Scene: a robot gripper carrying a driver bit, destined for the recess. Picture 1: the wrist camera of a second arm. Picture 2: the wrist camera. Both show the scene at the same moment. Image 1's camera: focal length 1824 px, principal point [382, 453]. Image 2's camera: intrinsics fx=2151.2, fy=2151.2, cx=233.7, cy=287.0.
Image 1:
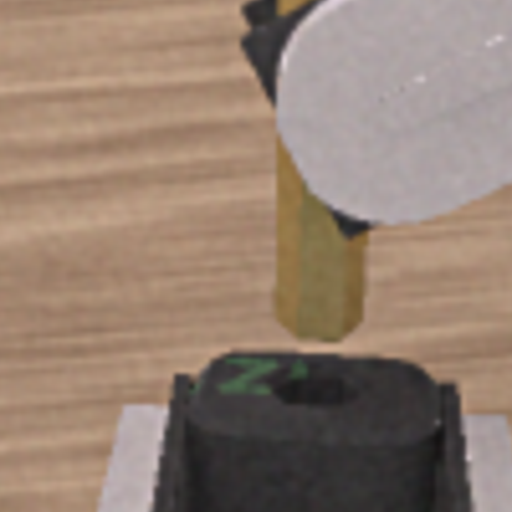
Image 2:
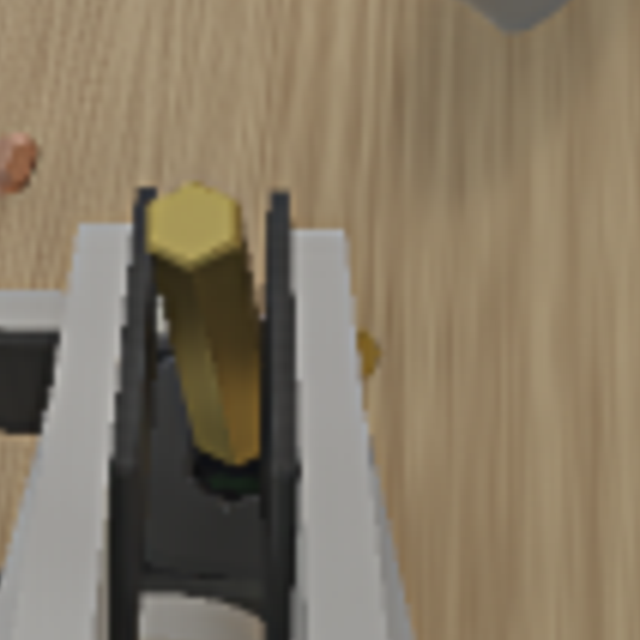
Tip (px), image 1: [319, 324]
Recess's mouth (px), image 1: [318, 384]
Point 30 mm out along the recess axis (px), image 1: [328, 68]
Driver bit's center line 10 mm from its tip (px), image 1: [322, 227]
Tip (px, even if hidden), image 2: [237, 428]
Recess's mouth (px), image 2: [235, 458]
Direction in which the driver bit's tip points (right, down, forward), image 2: [0.10, 0.51, 0.85]
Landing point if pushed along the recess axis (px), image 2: [235, 457]
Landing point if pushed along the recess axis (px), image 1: [317, 384]
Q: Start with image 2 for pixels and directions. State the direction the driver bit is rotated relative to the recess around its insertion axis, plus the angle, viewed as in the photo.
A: counterclockwise, 6.3°
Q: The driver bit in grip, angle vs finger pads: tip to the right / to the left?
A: Right
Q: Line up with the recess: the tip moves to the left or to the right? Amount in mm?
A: 0.1 mm left
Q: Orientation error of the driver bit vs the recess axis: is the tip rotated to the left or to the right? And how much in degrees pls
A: 7.1 deg right
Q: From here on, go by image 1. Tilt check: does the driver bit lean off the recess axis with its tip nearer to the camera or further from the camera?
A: Further
